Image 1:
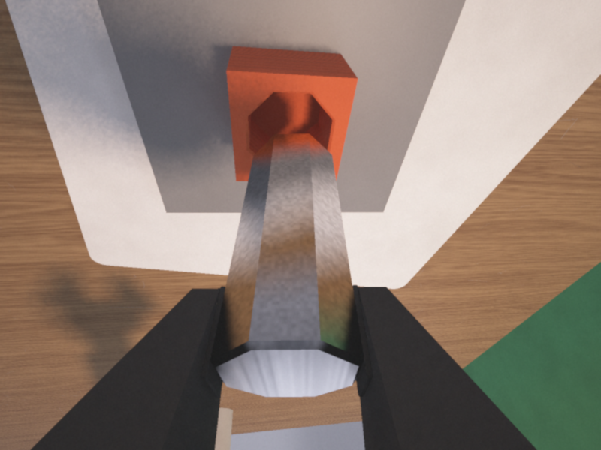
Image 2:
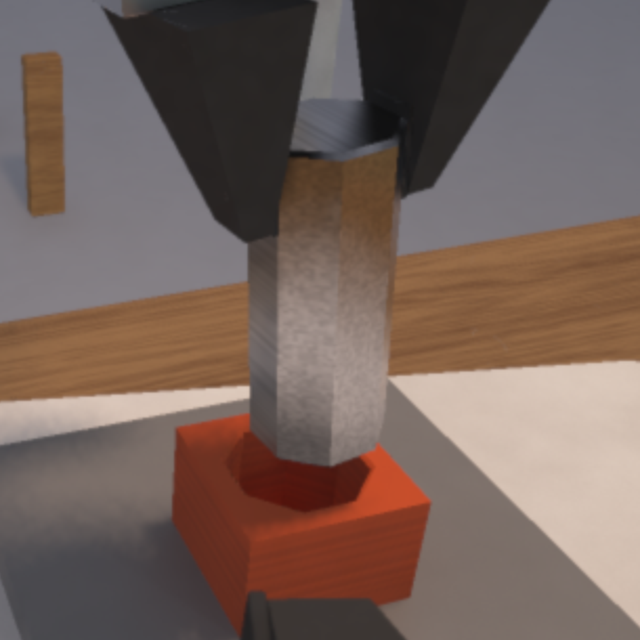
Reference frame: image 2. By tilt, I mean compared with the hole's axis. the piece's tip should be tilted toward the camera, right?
yes

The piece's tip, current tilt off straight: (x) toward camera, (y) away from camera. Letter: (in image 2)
y

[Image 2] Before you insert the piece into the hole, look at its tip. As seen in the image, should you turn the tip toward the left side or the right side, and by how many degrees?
The left side, 5 degrees

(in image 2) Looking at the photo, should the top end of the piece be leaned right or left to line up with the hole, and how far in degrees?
Right, 5°

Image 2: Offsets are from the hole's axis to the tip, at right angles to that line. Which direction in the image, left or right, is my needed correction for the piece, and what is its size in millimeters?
Left, 3.6 mm

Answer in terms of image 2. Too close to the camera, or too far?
Too close.

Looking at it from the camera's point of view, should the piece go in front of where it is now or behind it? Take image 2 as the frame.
behind

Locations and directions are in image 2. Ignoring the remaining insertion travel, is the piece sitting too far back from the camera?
No.
